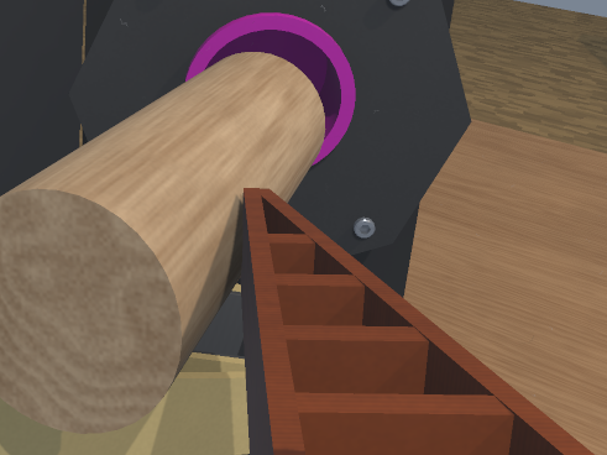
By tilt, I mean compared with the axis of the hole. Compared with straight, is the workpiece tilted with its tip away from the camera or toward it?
It's tilted with its tip away from the camera.
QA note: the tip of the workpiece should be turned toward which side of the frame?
Left
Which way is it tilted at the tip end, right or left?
right
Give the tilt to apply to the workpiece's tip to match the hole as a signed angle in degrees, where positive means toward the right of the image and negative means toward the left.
-17°
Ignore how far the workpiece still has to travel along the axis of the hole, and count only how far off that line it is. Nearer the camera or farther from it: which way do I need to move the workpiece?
Nearer the camera.
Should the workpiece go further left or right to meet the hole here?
right
